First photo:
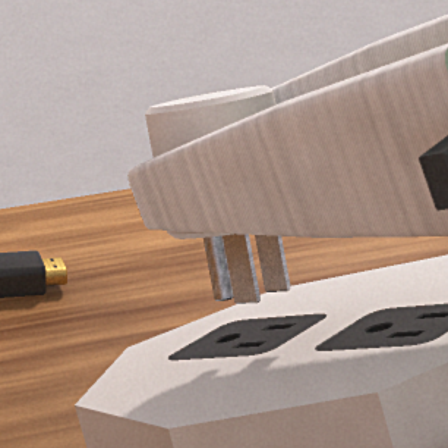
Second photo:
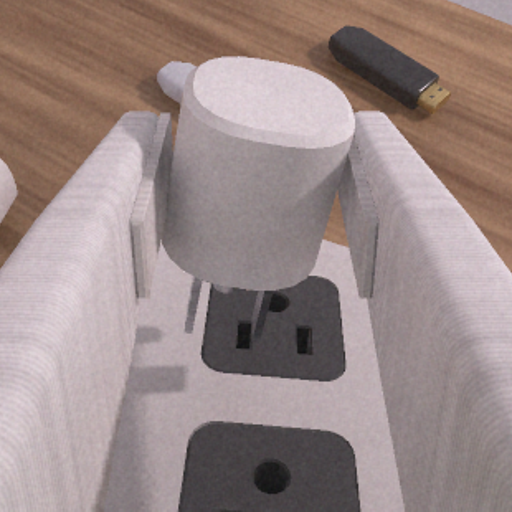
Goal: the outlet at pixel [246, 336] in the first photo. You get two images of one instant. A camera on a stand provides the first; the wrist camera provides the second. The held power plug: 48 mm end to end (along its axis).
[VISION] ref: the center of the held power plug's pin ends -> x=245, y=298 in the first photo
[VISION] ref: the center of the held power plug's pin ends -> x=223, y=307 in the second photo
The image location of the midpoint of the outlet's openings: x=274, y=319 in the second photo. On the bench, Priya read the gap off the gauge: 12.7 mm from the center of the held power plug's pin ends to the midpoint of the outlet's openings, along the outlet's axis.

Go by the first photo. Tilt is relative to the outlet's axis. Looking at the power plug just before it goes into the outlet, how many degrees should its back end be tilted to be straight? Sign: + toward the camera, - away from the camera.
+4°
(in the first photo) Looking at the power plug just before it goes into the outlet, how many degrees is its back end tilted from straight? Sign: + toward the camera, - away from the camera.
-4°
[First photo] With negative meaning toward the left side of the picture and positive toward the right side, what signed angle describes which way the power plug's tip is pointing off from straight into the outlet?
-6°
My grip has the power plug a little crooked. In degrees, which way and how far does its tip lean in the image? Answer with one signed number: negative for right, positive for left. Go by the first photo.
6°
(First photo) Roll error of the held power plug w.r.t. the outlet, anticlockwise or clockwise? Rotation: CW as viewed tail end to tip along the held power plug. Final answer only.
anticlockwise
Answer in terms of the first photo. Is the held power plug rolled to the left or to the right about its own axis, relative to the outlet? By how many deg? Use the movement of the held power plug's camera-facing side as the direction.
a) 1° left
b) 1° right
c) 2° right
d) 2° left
c
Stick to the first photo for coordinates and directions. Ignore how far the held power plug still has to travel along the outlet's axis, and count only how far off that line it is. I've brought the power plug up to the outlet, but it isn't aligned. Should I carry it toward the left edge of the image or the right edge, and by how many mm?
The left edge, 2.1 mm
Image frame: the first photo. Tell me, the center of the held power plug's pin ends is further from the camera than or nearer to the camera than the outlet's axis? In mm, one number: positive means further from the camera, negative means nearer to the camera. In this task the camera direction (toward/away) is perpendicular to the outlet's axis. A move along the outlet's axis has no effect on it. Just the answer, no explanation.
-15.8
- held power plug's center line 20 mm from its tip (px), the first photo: x=229, y=214
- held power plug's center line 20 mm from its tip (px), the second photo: x=241, y=227
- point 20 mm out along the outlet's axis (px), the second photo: x=282, y=246
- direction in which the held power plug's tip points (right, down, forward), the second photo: [-0.18, 0.86, 0.47]
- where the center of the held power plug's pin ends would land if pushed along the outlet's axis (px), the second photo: x=220, y=355
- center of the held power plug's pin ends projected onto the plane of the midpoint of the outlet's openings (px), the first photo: x=259, y=349
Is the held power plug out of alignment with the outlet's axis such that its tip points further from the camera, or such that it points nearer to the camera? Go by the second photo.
further
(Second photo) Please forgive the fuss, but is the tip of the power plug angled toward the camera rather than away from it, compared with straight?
No
